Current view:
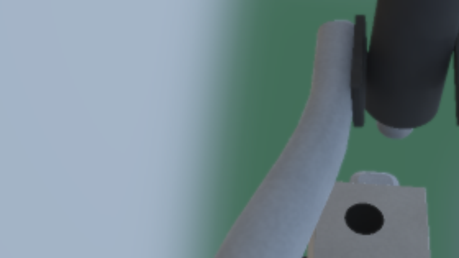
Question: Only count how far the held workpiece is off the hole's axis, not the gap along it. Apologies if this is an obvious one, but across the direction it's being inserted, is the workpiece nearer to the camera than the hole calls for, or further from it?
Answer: further
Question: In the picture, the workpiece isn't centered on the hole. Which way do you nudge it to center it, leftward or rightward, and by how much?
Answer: Leftward, 2.4 mm
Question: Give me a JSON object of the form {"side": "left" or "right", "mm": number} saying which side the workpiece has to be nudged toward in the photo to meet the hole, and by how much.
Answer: {"side": "left", "mm": 2.4}
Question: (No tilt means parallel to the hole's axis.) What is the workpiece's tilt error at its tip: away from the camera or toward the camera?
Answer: The tip is off by 5° away from the camera.
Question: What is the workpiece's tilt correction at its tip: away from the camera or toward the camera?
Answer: The tip needs 5° toward the camera.
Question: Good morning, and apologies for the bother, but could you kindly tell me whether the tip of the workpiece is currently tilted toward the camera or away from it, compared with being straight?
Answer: Away
